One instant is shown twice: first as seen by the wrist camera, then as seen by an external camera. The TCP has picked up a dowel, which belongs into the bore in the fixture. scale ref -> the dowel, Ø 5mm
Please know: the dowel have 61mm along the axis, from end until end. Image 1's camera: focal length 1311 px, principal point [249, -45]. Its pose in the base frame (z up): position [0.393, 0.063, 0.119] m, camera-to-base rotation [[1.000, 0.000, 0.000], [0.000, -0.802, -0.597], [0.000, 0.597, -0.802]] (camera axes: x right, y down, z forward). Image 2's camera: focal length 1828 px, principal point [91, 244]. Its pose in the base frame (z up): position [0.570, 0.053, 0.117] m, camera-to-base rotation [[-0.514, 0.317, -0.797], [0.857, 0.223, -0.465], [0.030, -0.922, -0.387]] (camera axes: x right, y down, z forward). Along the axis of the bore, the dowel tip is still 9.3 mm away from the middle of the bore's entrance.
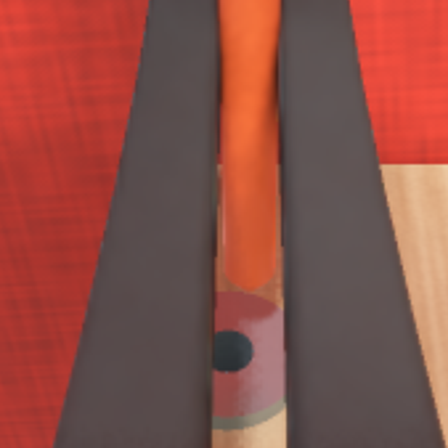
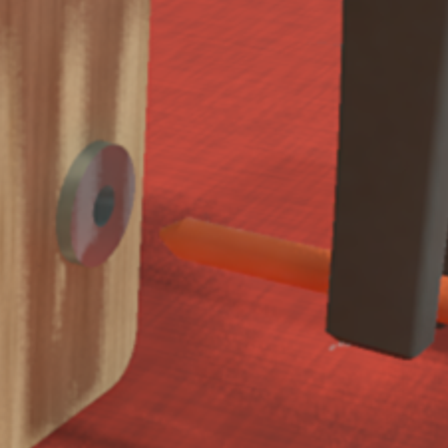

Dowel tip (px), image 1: [249, 287]
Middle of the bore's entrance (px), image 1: [228, 351]
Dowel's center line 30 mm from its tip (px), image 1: [249, 59]
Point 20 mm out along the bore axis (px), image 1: [226, 217]
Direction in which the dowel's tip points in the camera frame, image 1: [0.00, 0.79, 0.61]
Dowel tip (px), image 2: [161, 233]
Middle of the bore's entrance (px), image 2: [104, 206]
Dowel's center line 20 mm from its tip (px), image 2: [316, 269]
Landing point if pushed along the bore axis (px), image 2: [94, 216]
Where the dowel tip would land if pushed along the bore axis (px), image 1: [249, 346]
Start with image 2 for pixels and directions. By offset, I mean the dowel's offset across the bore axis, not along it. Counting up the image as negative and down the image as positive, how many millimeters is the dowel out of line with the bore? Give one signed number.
+1.5 mm
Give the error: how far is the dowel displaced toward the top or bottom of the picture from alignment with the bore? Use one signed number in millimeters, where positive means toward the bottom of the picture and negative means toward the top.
+1.5 mm
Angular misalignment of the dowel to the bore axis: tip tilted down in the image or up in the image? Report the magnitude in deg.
Down, 1 degree
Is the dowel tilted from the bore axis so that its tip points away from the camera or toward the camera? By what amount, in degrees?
0 degrees
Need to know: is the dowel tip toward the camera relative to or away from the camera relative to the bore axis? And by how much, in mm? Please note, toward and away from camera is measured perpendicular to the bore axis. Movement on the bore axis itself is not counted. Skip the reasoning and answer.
Toward, 1.7 mm
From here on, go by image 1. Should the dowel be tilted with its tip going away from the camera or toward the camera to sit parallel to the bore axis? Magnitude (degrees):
Toward, 1 degree
